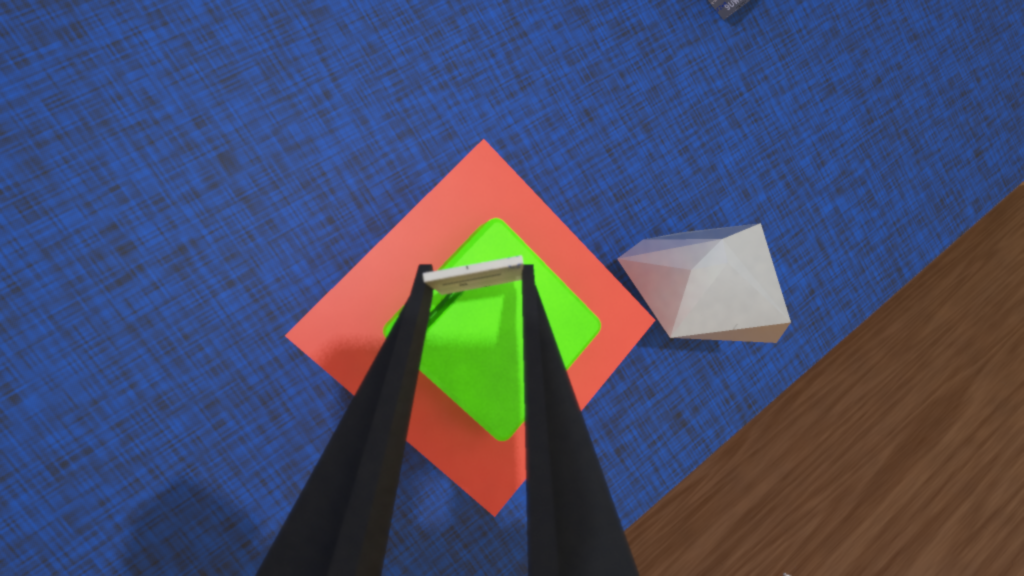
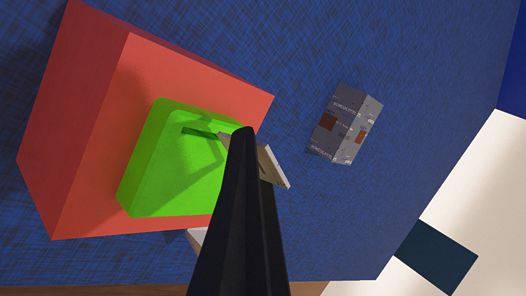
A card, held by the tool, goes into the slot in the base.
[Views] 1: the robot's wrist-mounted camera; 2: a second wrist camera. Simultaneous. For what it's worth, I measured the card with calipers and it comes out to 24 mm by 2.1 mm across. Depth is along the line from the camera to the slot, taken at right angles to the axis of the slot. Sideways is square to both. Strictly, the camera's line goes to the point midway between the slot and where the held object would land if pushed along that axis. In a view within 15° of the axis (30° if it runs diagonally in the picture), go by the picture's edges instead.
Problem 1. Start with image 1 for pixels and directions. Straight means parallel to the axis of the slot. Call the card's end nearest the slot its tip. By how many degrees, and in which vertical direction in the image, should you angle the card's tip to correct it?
5° up
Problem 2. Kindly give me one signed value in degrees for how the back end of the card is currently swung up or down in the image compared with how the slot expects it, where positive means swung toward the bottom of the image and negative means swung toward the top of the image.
-5°
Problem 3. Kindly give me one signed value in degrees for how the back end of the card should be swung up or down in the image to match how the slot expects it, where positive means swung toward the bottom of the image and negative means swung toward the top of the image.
+5°
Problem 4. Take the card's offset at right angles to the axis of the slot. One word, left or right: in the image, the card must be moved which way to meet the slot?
left
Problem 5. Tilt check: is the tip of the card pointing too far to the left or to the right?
right
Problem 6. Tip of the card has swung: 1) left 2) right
2
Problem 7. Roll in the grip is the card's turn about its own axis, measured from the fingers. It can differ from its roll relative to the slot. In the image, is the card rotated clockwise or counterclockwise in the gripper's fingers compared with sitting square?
counterclockwise
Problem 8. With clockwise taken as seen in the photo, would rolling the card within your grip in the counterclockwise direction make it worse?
Yes
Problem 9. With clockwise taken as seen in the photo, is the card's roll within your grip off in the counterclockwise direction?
Yes
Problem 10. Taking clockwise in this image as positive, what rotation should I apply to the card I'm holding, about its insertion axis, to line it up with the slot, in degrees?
-37°
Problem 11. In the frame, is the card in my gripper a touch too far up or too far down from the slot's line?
up
